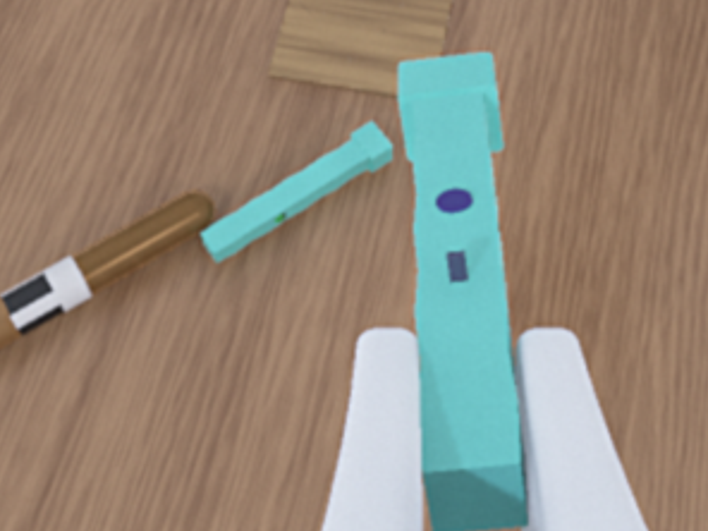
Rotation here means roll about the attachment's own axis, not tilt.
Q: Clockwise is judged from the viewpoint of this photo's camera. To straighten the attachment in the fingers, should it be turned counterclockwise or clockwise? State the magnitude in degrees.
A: Clockwise, 8 deg
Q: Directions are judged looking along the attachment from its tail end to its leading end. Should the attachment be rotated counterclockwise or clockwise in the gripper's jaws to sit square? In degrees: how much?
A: Clockwise, 8 deg
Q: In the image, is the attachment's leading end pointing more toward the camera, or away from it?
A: Away
